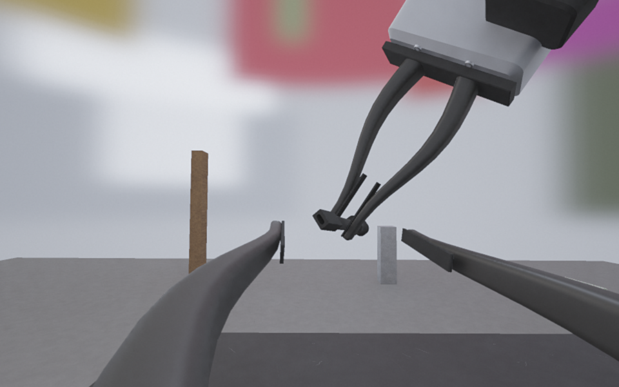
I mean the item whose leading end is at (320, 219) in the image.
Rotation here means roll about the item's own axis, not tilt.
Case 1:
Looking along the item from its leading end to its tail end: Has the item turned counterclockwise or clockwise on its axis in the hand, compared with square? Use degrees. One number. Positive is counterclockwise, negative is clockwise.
-18

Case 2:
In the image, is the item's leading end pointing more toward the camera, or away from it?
toward
